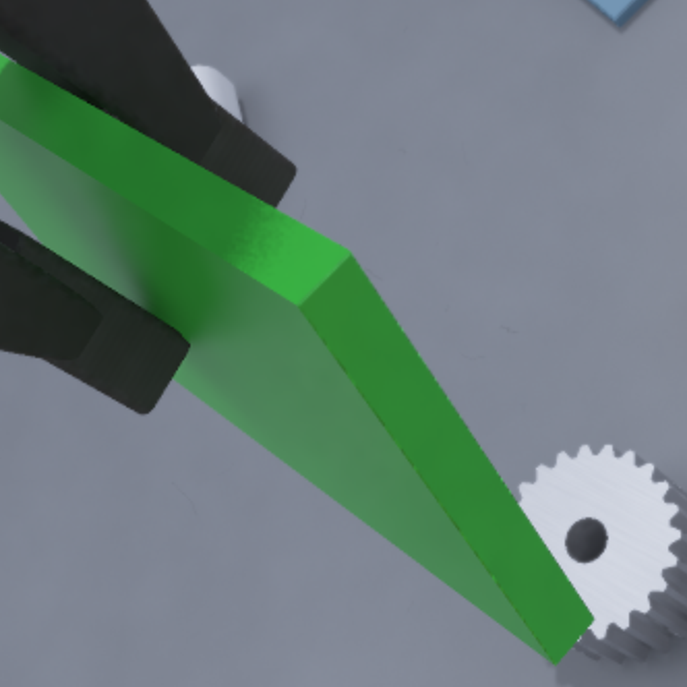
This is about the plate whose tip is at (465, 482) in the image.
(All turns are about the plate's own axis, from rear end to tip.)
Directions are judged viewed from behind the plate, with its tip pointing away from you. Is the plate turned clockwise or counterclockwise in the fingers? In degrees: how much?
15 degrees counterclockwise
